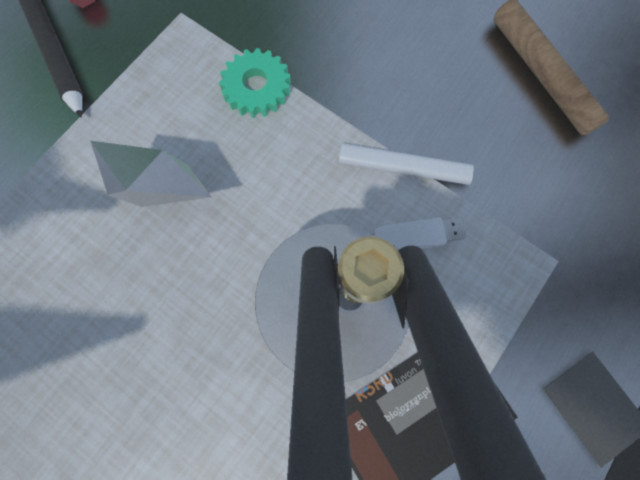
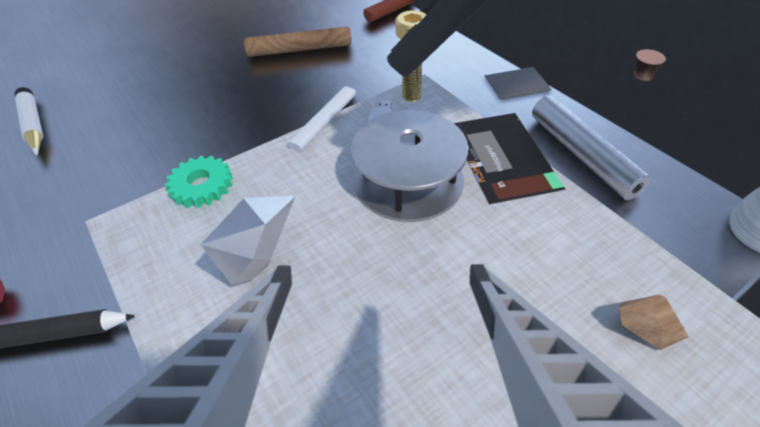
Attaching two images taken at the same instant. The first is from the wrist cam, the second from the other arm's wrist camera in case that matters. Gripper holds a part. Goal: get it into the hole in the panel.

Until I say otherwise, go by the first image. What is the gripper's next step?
It's lined up and straight, so guide it straight in.
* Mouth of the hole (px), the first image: (350, 296)
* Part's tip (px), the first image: (356, 288)
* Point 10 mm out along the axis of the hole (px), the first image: (351, 294)
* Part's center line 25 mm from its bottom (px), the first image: (362, 279)
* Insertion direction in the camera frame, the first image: [0.00, 0.23, 0.97]
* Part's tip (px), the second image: (411, 96)
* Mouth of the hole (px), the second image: (410, 137)
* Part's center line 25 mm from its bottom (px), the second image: (412, 59)
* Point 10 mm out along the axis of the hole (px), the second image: (410, 125)
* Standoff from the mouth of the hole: 31.8 mm
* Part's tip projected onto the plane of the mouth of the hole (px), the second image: (410, 137)
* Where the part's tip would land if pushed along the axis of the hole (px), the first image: (350, 296)
